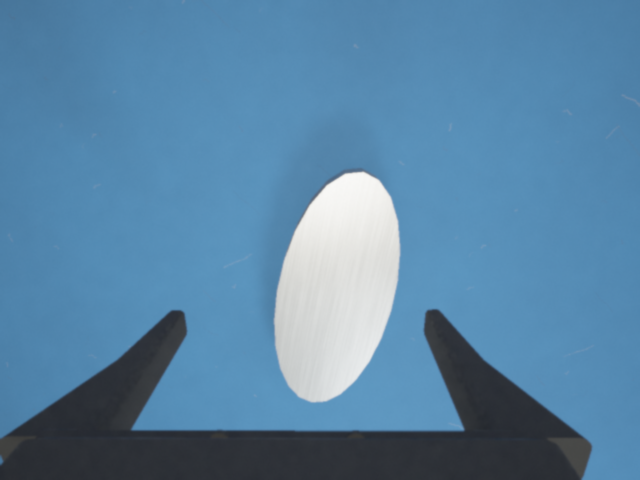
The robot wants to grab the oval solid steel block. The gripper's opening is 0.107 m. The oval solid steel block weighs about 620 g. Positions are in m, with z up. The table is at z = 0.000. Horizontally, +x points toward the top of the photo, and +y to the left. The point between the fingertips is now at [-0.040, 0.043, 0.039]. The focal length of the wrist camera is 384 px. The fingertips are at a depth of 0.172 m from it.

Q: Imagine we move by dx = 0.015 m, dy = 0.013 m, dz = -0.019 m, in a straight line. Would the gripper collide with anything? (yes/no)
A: no
